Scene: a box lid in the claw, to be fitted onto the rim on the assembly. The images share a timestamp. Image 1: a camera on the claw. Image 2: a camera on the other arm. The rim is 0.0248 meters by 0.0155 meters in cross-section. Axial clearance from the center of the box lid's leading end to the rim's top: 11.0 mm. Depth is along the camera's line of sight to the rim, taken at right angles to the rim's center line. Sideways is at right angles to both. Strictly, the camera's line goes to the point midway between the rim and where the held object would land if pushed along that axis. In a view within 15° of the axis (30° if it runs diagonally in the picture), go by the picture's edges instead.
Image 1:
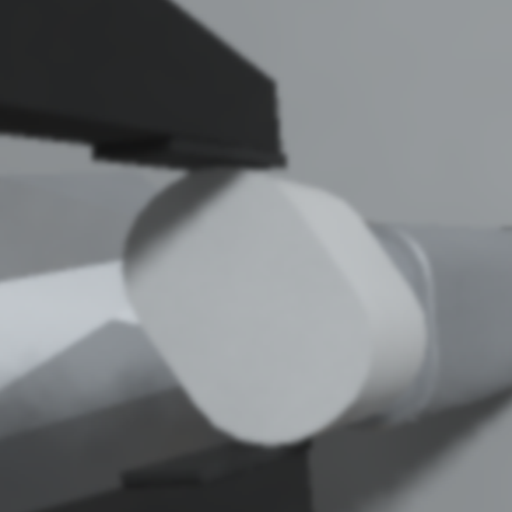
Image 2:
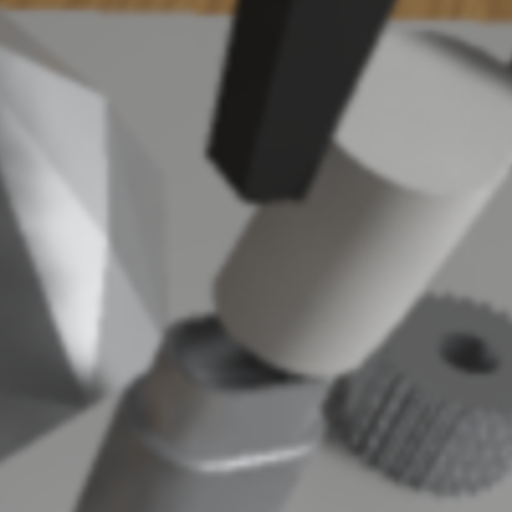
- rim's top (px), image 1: (337, 330)
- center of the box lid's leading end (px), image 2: (310, 294)
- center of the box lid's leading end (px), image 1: (319, 304)
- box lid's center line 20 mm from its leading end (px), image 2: (379, 189)
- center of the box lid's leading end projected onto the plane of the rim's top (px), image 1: (347, 302)
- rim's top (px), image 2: (251, 349)

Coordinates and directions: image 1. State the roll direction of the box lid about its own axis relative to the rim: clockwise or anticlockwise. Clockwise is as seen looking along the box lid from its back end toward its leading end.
anticlockwise

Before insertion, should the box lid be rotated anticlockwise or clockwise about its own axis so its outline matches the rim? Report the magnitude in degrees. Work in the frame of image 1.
clockwise, 31.4°

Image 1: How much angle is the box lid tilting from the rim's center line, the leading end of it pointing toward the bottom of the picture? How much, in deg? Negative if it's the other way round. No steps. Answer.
0.8

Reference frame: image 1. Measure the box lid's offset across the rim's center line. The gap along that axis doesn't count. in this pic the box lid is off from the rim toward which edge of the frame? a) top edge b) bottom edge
a
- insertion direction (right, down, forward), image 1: [0.29, -0.09, 0.95]
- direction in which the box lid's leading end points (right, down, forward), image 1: [0.18, -0.07, 0.98]

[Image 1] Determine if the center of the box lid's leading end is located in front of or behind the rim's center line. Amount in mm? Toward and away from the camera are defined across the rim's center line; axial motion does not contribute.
in front, 1.8 mm

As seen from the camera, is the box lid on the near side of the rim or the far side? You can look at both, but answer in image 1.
near
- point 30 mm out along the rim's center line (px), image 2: (332, 178)
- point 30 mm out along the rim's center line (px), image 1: (252, 341)

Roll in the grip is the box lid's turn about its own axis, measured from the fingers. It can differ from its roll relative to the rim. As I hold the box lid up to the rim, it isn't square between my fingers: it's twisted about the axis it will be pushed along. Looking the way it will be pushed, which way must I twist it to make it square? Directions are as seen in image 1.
Clockwise

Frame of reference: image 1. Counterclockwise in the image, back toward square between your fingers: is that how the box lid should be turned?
No

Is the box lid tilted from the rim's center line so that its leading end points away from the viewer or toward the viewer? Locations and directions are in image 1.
away

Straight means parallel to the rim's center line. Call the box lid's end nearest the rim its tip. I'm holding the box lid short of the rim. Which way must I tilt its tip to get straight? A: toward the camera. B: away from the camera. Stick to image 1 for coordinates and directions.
A
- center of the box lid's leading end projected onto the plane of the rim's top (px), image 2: (281, 353)
